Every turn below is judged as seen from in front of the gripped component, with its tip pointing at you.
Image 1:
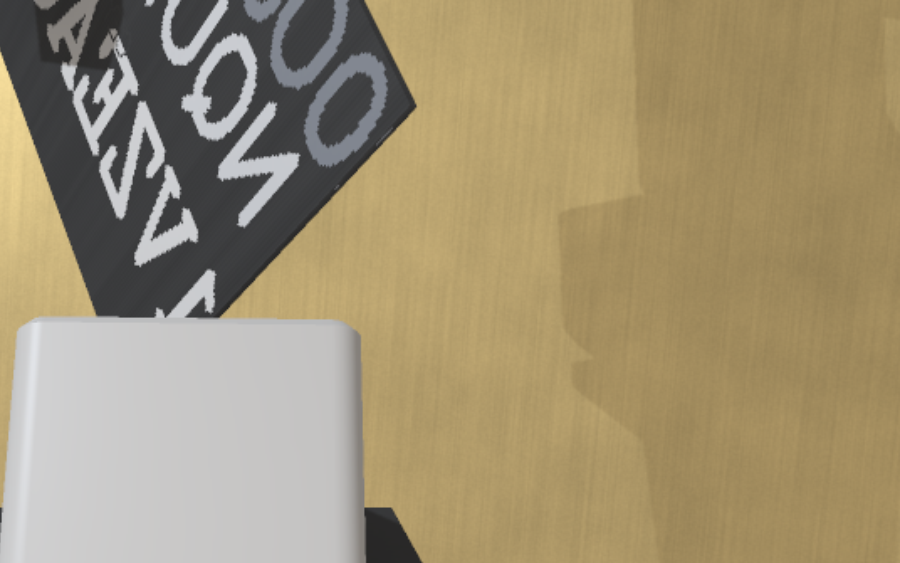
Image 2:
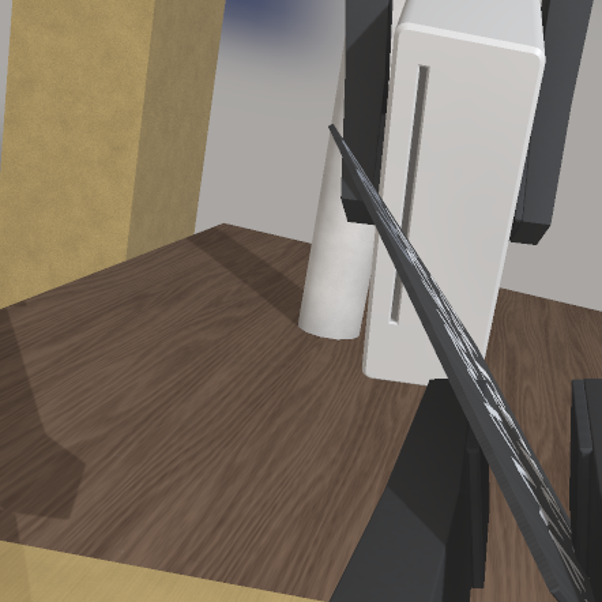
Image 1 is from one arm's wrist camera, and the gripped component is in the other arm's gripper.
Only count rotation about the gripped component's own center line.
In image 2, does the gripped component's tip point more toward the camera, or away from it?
Away
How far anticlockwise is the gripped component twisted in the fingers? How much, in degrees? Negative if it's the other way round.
-22
